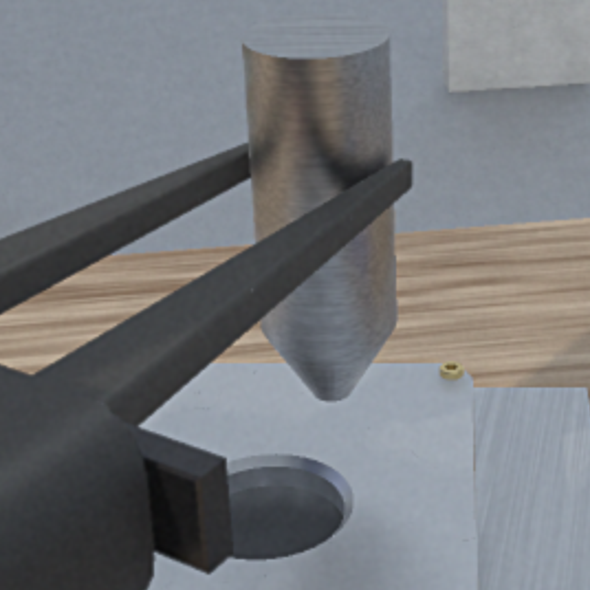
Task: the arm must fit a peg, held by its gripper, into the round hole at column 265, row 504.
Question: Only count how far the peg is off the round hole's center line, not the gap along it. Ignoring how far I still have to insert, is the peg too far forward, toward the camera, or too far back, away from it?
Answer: It's too far back.

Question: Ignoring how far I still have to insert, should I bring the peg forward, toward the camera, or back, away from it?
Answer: I should bring it forward.

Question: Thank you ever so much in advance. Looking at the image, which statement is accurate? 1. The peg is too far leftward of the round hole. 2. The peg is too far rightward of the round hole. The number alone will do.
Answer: 2

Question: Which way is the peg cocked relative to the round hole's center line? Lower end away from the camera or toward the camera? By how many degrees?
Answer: 1° away
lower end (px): (332, 390)
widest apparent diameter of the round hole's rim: 158 px
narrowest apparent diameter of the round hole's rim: 93 px
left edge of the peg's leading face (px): (312, 392)
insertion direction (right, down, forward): [0.02, 0.93, 0.36]
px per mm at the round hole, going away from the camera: 2.7
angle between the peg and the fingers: 88°
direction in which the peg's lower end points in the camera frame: [0.02, 0.92, 0.38]
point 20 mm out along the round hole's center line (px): (260, 424)
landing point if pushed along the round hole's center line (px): (335, 461)
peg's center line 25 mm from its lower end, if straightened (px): (327, 290)
